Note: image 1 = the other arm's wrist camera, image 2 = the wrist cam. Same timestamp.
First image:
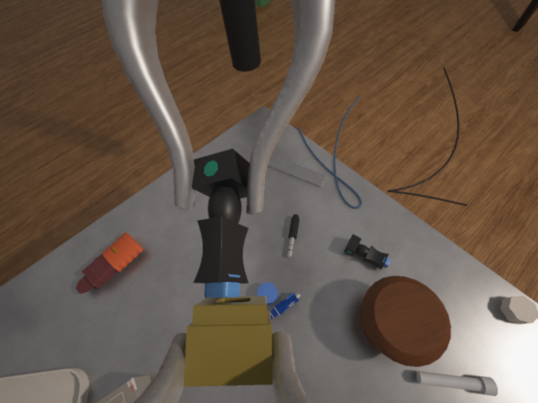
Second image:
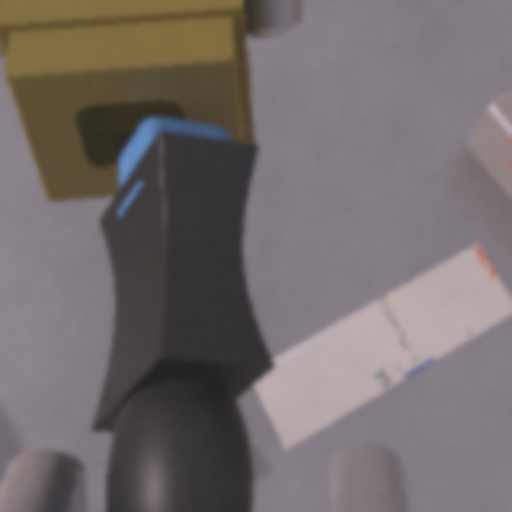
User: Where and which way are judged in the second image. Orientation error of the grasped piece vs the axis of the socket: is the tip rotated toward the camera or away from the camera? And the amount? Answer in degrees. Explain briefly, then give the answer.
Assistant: Tip at [175, 144]
30 mm back along its center line: [178, 397]
If it were straight, that would be at [171, 384]
The difference has a component of 14.6 px away from the camera
At about 4.32 px/mm, that's 14.6 / 4.32 = 3.4 mm
Its tail end leans asin(3.4 / 30) = 7° that way, so its tip points toward the camera
Answer: Toward, 7°
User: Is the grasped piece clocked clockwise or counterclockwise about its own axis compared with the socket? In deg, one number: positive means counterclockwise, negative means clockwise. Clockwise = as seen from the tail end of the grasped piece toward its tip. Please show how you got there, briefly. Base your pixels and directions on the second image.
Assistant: Across its tip, its midline runs from [132, 138] to [216, 150]
Matched to the socket, that would run from [130, 148] to [219, 140]
So it's rolled about 26° clockwise
Answer: -26
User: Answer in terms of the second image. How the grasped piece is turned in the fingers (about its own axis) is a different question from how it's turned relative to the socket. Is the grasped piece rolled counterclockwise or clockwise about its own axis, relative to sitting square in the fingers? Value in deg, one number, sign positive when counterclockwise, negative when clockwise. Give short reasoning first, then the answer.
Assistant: Across its tip, its midline runs from [132, 138] to [216, 150]
Square in the fingers, that would run from [130, 148] to [219, 140]
So it's rolled about 27° clockwise
Answer: -27
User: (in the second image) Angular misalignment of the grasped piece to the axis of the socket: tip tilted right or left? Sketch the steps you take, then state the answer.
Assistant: Tip at [175, 144]
30 mm back along its center line: [178, 397]
If it were straight, that would be at [171, 384]
The difference has a component of 8.0 px right
At about 9.81 px/mm, that's 8.0 / 9.81 = 0.8 mm
Its tail end leans asin(0.8 / 30) = 2° that way, so its tip points left
Answer: Left
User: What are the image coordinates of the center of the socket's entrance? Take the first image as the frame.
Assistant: [234, 300]
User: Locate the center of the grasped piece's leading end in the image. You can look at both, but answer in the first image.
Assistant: [222, 297]
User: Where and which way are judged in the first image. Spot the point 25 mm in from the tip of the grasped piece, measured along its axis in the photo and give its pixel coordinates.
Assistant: [224, 236]
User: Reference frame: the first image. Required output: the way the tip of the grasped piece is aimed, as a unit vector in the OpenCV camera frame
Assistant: [0.03, 0.94, -0.33]
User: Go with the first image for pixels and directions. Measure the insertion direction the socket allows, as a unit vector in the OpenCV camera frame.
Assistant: [0.01, 0.97, -0.22]
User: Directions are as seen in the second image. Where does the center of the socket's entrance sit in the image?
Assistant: [134, 135]
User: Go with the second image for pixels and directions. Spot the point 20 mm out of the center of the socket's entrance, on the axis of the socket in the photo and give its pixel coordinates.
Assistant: [126, 284]
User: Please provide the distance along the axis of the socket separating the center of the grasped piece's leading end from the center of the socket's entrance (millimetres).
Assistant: 0.9 mm
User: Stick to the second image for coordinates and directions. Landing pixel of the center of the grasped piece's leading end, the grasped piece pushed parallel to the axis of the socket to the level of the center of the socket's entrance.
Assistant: [175, 138]
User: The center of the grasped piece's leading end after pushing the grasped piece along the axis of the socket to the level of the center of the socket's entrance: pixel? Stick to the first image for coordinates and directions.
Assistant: [222, 299]
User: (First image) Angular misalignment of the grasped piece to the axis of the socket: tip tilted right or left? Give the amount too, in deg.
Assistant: 0°
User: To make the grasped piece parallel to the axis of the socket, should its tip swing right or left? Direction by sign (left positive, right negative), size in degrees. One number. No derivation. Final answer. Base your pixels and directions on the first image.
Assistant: 0
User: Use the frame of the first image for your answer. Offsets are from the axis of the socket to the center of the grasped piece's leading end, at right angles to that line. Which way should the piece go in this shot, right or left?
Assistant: It should go right.
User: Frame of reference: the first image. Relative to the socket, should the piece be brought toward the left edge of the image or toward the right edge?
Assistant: It should be brought toward the right edge.
